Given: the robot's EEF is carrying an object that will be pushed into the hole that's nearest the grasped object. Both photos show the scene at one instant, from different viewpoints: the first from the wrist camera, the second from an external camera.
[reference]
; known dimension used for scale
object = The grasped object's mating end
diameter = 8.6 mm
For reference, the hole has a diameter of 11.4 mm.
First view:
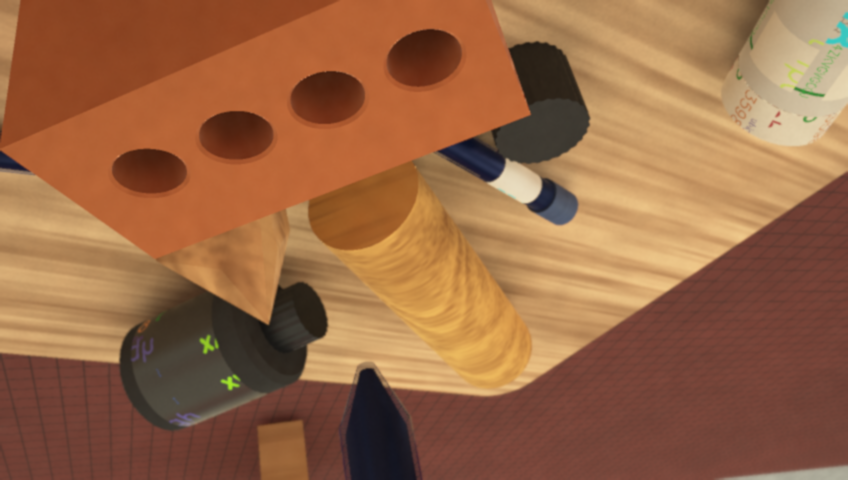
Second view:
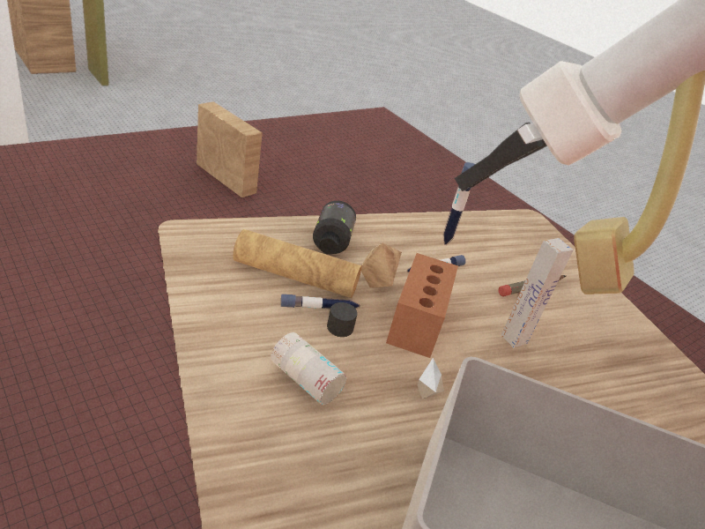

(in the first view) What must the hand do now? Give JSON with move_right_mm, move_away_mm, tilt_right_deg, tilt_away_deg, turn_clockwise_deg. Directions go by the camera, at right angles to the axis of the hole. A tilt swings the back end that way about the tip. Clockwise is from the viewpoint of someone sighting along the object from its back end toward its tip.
{"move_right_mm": 0.5, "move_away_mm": -0.3, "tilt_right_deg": 0, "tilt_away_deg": 0, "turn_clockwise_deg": 0}
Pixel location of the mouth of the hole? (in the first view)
(328, 101)
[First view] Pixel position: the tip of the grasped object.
(366, 365)
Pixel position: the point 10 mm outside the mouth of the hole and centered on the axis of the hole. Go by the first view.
(336, 151)
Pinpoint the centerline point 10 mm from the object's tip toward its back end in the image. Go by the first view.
(378, 444)
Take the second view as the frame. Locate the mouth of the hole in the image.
(430, 290)
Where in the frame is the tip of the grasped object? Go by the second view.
(445, 244)
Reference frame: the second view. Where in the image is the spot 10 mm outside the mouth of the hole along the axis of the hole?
(433, 280)
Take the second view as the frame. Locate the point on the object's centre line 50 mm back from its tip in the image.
(465, 185)
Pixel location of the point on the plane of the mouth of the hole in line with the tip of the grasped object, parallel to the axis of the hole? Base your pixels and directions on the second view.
(430, 290)
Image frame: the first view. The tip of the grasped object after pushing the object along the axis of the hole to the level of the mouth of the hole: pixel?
(325, 103)
